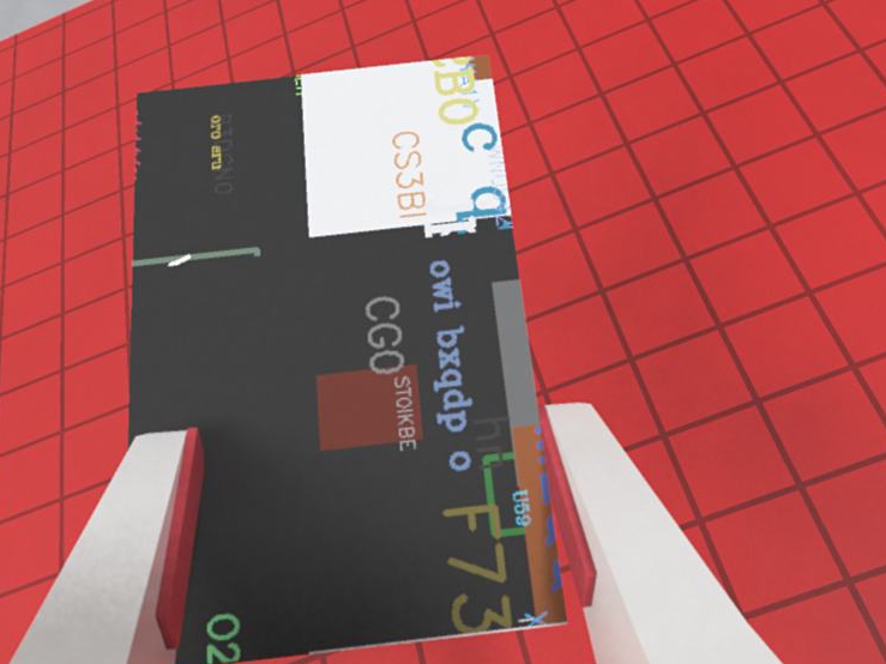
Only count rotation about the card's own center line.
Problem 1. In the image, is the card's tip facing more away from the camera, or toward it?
away
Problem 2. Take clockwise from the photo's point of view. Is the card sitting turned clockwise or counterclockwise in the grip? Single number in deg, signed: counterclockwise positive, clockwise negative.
7
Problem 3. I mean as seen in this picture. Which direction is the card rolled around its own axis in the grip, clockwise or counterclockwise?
counterclockwise
